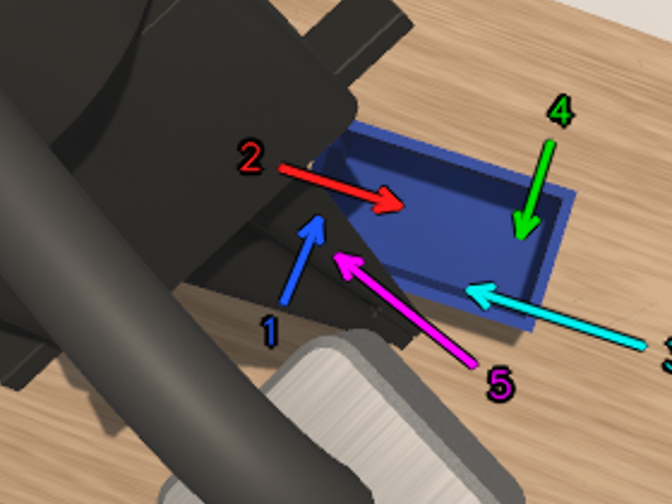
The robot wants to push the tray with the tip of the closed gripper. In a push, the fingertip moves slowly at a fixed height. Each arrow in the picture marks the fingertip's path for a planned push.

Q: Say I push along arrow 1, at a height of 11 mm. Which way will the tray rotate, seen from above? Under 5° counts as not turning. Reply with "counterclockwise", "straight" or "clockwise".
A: clockwise
